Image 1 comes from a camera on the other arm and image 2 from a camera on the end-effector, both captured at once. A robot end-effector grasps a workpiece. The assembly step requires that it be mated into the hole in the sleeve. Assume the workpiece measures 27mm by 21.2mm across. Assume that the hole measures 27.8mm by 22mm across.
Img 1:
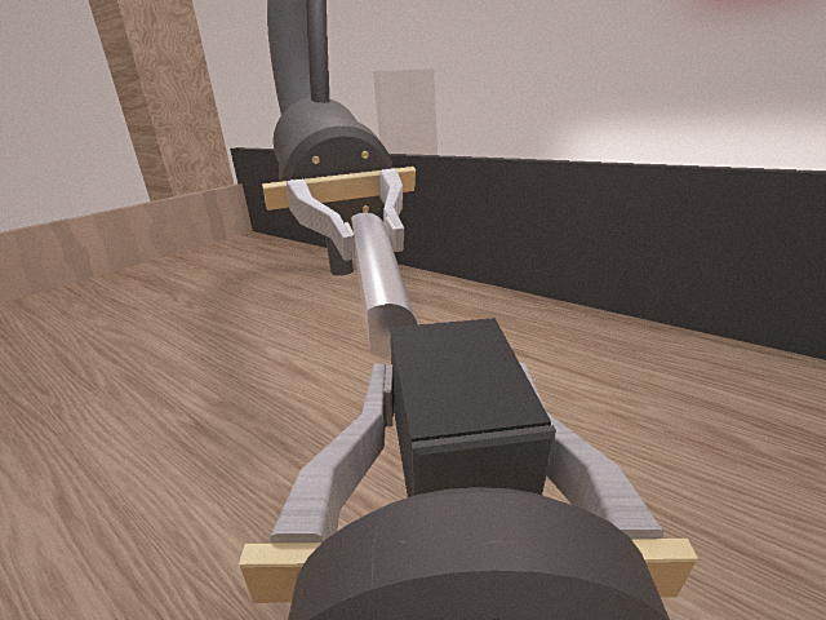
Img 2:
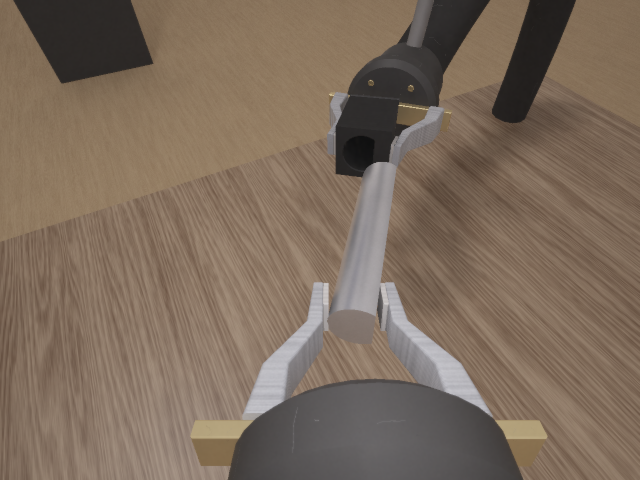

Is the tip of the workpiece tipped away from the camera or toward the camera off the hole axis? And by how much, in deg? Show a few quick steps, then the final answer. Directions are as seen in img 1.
Tip at x=386, y=331
50 mm back along its center line: x=375, y=279
If it were straight, that would be at x=377, y=277
The difference has a component of 1.4 px away from the camera
At about 1.72 px/mm, that's 1.4 / 1.72 = 0.8 mm
Its back end leans asin(0.8 / 50) = 1° that way, so its tip points toward the camera
Final answer: toward, 1°

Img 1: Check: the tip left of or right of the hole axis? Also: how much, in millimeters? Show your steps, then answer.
Tip at x=386, y=331, hole at x=441, y=364
Gap along the axis ≈ 27.6 mm
Pushed straight in, it lands at x=394, y=371
Its miss has a component of 48.1 px left
Scale that way ≈ 2.61 px/mm
Offset = 48.1 / 2.61 = 18.4 mm
Final answer: left, 18.4 mm

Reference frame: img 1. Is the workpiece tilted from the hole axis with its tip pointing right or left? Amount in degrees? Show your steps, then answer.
Tip at x=386, y=331
50 mm back along its center line: x=375, y=279
If it were straight, that would be at x=377, y=277
The difference has a component of 2.3 px left
At about 1.94 px/mm, that's 2.3 / 1.94 = 1.2 mm
Its back end leans asin(1.2 / 50) = 1° that way, so its tip points right
Final answer: right, 1°

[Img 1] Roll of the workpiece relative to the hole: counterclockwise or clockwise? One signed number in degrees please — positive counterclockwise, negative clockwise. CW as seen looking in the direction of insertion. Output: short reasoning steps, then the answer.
Across its tip, its midline runs from x=362, y=333 to x=411, y=328
Matched to the hole, that would run from x=362, y=333 to x=411, y=328
So it's rolled about 0°
Final answer: 0
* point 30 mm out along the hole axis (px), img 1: x=428, y=322
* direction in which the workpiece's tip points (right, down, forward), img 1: [0.18, 0.51, -0.84]
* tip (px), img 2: x=382, y=179
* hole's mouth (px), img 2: x=361, y=154
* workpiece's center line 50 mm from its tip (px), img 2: x=373, y=230
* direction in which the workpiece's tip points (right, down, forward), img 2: [0.21, -0.69, 0.69]
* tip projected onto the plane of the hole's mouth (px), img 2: x=387, y=158
